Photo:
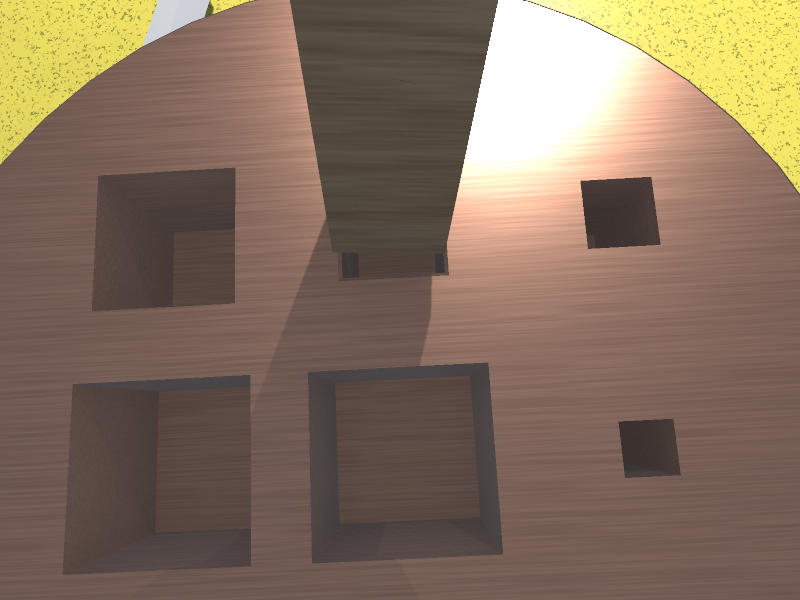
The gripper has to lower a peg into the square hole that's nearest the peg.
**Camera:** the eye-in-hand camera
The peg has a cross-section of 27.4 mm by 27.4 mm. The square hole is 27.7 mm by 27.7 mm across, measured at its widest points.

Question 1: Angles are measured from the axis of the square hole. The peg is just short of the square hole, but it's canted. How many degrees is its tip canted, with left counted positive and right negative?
+5°

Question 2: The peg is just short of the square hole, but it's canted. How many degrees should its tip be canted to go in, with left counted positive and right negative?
-5°

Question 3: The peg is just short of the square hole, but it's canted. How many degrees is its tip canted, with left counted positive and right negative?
+5°

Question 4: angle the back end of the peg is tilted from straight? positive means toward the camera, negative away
-11°

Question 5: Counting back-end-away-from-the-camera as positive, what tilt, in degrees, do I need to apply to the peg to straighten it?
-11 degrees

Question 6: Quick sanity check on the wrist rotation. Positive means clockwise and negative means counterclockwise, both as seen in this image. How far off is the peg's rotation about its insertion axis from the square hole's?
3°

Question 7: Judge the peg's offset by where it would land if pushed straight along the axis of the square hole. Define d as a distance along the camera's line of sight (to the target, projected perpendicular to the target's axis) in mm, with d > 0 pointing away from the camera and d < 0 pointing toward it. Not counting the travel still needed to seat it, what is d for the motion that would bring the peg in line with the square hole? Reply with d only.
-1.5

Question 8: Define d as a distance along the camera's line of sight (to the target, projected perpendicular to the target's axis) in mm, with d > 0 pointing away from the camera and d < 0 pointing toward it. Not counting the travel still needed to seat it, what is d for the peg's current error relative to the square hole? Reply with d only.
1.5

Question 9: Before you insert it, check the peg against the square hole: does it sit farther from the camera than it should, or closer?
Farther
